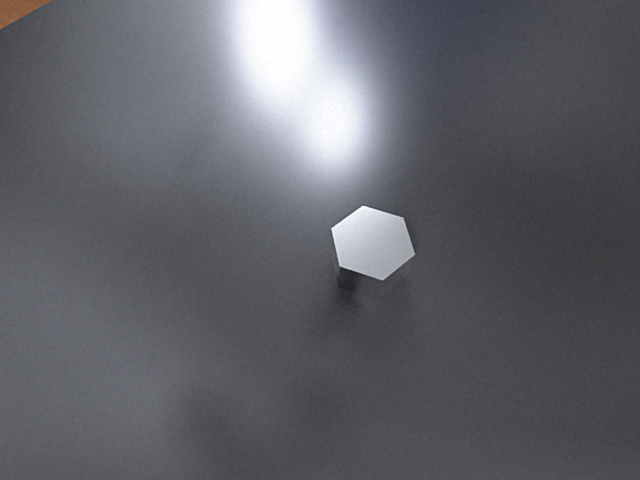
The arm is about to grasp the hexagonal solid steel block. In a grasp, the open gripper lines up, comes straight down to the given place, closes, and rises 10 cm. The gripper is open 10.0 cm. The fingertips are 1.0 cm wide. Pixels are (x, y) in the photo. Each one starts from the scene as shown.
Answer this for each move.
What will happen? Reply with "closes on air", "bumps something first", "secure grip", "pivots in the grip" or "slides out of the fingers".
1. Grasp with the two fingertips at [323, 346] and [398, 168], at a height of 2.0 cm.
secure grip
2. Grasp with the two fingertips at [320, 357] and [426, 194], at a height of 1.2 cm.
secure grip
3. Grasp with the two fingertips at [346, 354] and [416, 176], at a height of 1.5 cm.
secure grip
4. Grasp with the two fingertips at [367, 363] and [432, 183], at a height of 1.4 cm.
slides out of the fingers
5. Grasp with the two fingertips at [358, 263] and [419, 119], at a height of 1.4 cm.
bumps something first
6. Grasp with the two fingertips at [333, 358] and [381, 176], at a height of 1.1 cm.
secure grip
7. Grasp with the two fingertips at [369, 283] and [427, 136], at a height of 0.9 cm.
bumps something first
